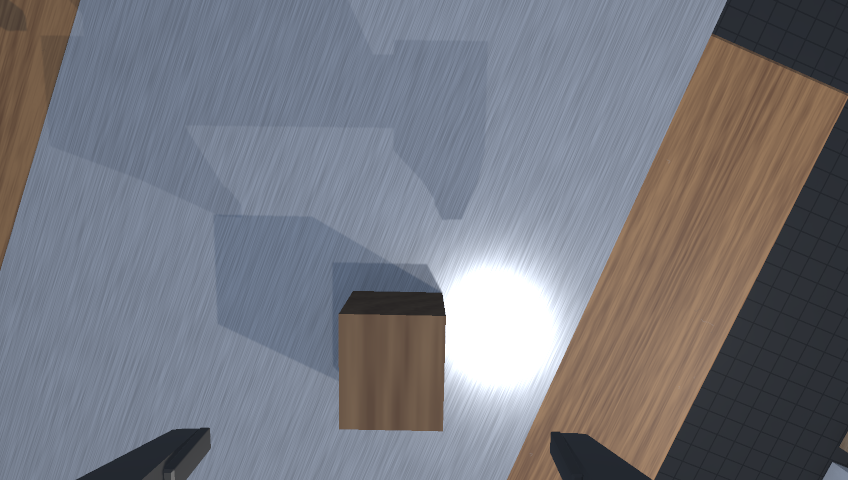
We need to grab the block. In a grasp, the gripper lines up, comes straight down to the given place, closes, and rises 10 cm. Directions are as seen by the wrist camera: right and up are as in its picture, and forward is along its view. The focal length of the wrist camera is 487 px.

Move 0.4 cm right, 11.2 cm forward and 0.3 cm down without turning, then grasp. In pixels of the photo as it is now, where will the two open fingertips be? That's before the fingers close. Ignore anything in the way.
(322, 348) and (497, 350)

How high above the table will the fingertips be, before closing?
1.2 cm

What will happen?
It's held firmly, and lifts cleanly.
